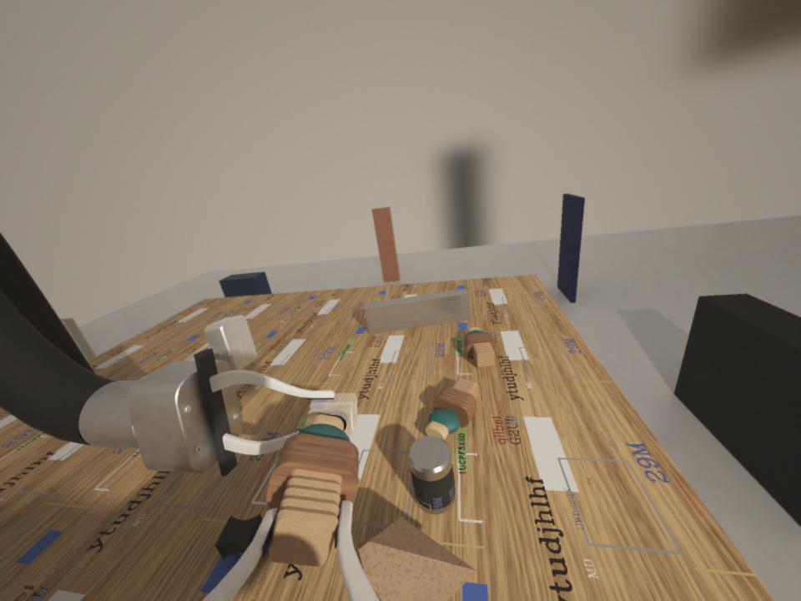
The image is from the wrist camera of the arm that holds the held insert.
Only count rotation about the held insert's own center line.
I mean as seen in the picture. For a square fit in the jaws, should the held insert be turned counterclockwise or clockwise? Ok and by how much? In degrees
16° counterclockwise
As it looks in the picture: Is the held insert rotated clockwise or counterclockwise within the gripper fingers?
Clockwise
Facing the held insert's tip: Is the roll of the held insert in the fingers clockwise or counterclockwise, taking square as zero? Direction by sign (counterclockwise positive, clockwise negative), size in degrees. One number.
16
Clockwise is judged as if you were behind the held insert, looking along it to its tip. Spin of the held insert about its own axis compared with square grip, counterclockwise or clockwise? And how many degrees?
16° clockwise
